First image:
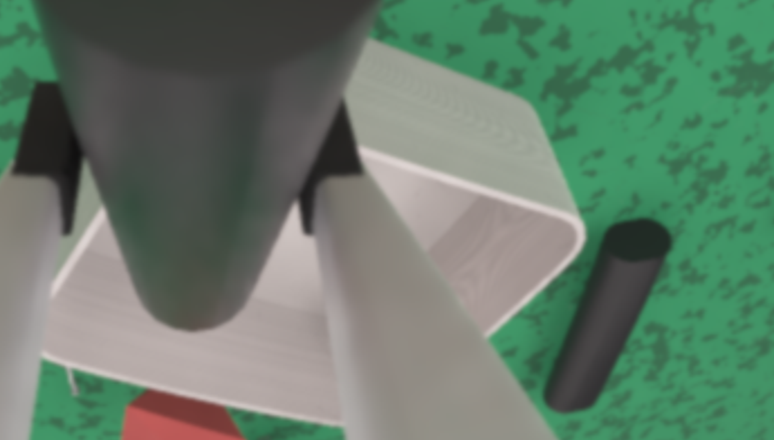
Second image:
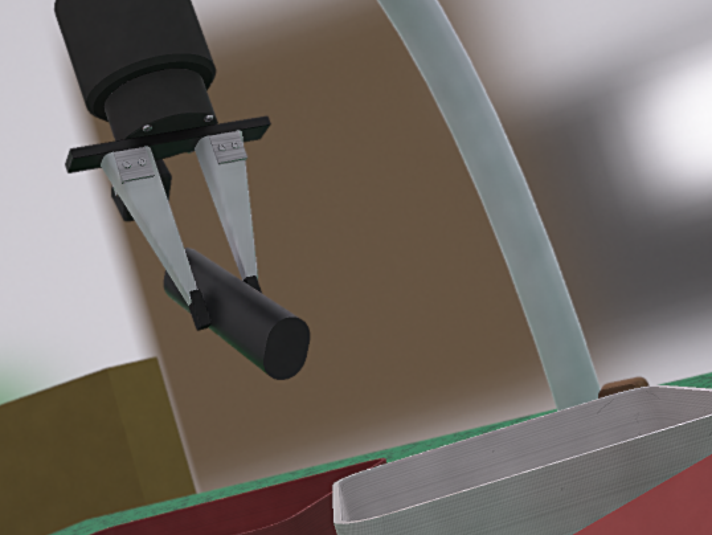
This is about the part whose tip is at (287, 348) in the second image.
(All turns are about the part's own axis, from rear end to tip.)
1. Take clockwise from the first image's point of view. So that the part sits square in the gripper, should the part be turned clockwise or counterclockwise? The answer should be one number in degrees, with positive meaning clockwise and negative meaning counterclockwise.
17
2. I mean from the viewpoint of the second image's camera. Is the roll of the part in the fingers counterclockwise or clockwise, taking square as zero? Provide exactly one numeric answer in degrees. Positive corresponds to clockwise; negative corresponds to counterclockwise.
17
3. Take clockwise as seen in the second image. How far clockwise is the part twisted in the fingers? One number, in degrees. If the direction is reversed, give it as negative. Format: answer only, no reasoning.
17
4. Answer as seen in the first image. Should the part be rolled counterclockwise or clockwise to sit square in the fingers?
Clockwise
